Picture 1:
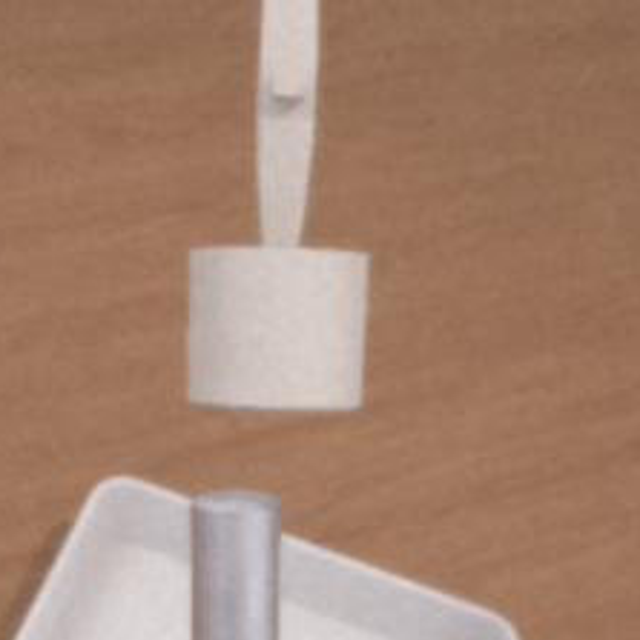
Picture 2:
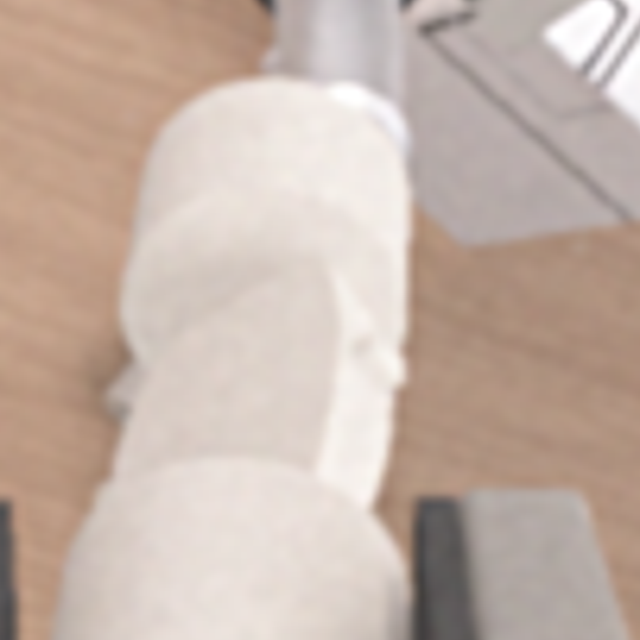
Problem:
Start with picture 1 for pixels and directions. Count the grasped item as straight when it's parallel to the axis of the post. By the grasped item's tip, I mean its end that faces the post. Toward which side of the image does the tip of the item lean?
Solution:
Left
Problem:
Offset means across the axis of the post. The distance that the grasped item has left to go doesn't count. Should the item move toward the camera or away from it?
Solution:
toward
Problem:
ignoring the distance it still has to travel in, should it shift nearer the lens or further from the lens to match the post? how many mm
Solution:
nearer the lens, 1.8 mm
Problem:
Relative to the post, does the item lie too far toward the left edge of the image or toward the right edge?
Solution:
It lies too far toward the right edge.
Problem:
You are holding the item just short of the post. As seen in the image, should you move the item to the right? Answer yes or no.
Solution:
No
